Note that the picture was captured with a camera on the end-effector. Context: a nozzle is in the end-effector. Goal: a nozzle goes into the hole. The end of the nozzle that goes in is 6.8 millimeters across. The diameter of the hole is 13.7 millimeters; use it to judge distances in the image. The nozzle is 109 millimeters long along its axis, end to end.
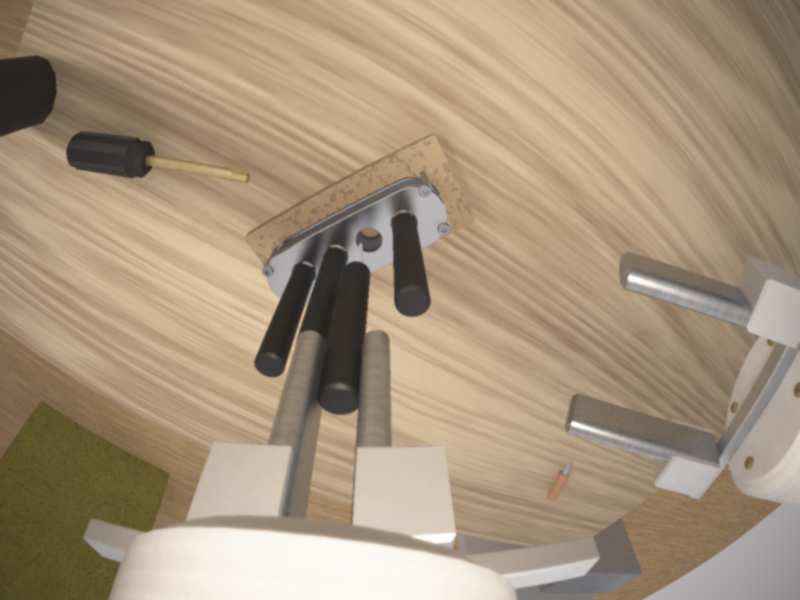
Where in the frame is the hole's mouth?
[369, 240]
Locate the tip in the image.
[360, 244]
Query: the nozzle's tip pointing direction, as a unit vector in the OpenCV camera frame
[-0.03, -0.50, 0.86]
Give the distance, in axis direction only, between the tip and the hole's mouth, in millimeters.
4 mm
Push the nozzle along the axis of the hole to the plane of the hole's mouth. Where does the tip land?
[361, 241]
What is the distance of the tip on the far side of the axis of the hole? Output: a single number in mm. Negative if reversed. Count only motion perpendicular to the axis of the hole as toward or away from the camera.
1
